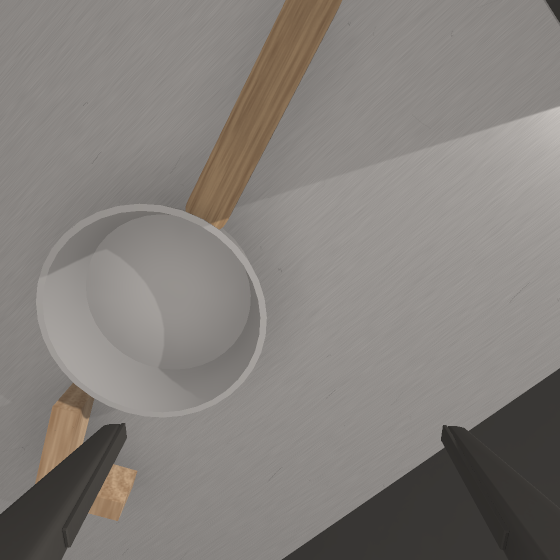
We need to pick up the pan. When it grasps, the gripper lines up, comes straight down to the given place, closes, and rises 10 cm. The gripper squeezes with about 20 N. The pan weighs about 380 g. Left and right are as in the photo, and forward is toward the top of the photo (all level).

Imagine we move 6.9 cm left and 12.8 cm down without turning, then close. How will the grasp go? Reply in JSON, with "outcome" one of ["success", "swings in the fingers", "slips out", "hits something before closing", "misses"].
{"outcome": "hits something before closing"}

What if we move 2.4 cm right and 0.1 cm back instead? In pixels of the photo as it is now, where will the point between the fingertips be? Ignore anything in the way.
[368, 434]

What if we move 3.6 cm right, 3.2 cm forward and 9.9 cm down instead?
[357, 245]
